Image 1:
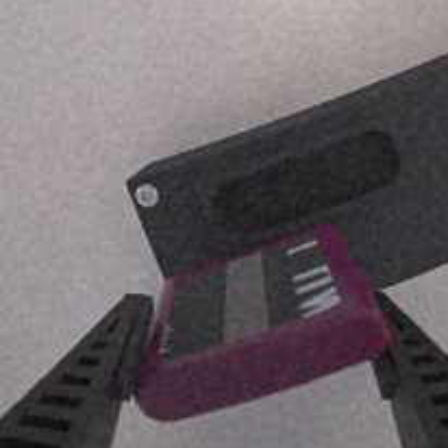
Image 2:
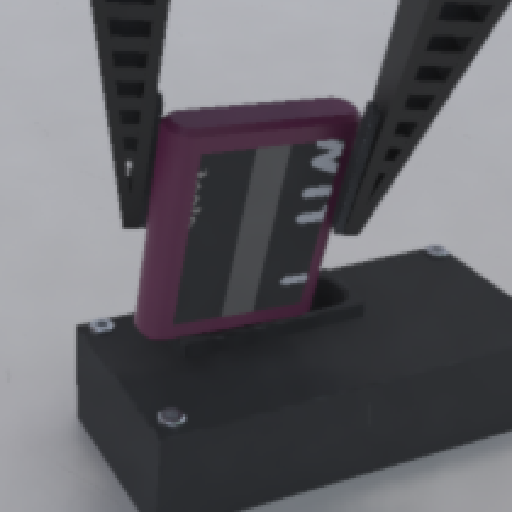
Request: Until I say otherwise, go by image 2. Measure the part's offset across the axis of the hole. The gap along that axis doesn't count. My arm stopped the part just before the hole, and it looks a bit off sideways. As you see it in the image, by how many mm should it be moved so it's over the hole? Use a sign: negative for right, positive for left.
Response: -9 mm
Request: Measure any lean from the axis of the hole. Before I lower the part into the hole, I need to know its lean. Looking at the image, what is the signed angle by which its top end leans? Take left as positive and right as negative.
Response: -5°
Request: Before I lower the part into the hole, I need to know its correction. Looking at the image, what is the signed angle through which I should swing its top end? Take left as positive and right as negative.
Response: 5°
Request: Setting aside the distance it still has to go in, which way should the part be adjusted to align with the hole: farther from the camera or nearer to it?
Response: Farther
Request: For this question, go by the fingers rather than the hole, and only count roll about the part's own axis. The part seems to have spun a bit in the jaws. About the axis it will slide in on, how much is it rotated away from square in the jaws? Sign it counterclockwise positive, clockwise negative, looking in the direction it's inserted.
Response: 20°
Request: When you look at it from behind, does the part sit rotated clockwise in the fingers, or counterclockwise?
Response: counterclockwise
